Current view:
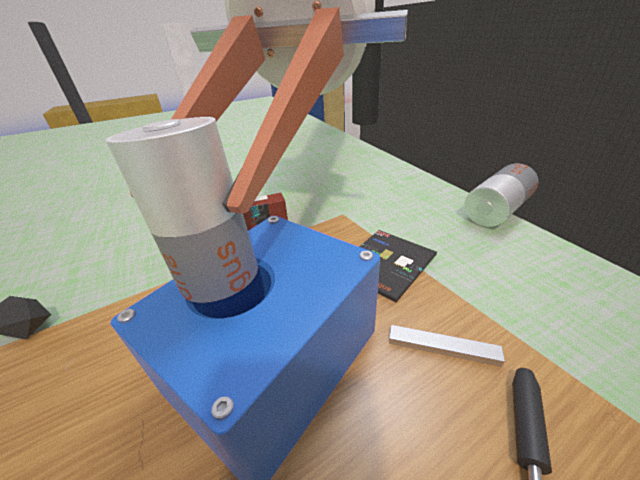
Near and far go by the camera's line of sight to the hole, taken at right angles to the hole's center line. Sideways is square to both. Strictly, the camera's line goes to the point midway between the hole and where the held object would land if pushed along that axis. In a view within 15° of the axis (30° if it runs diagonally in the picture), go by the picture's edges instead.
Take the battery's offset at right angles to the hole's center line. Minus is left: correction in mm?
3.4 mm
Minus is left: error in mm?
-3.4 mm
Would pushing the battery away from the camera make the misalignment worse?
Yes
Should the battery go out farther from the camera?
No
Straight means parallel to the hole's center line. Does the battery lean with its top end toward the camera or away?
away
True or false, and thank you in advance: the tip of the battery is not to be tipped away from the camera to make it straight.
False
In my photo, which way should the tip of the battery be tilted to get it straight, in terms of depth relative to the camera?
Away from the camera
